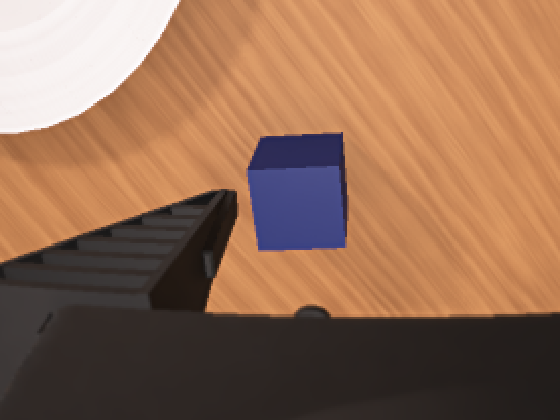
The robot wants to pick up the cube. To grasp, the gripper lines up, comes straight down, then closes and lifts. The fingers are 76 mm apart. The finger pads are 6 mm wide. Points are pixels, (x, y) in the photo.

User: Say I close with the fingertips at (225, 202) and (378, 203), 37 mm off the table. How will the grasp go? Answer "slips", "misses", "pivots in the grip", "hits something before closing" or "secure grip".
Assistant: secure grip
